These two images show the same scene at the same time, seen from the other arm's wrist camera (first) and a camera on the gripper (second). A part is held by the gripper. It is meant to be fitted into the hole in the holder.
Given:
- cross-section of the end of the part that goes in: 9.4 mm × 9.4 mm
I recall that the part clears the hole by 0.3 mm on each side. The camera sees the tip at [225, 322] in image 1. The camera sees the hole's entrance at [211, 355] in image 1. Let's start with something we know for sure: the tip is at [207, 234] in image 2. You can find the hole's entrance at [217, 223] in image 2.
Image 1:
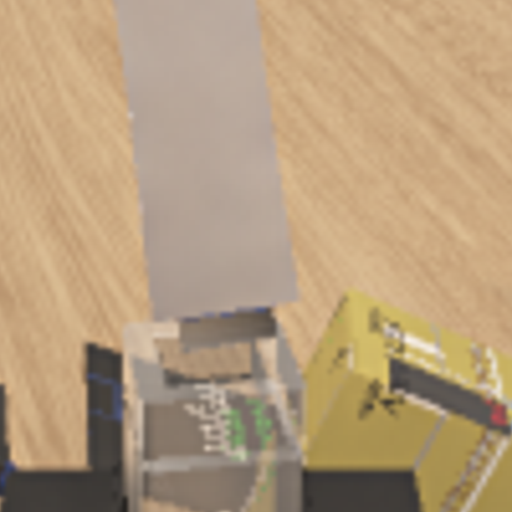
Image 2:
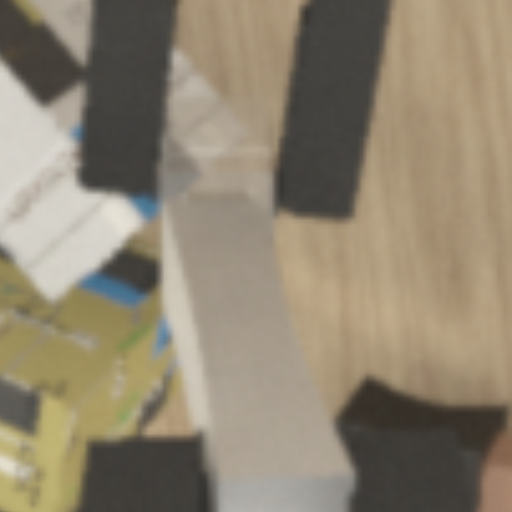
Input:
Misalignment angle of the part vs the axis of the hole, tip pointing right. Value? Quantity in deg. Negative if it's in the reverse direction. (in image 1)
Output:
6.9

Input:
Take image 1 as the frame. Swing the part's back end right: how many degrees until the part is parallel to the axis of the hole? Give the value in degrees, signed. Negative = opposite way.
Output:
6.9

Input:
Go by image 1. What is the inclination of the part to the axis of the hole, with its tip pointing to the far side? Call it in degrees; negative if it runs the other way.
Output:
2.0

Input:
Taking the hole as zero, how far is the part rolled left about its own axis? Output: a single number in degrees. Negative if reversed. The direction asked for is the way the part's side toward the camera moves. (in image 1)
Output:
4.0
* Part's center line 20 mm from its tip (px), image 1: [200, 140]
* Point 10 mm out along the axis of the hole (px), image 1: [211, 266]
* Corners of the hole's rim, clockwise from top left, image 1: [155, 335], [251, 328], [269, 375], [168, 383]
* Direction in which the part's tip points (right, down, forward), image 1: [0.12, 0.86, 0.49]
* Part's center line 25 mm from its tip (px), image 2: [227, 314]
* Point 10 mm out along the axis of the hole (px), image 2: [216, 254]
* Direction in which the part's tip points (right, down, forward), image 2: [-0.15, -0.48, 0.86]
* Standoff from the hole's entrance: 3.6 mm
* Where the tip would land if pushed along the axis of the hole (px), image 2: [208, 223]
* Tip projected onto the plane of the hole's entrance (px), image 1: [224, 354]
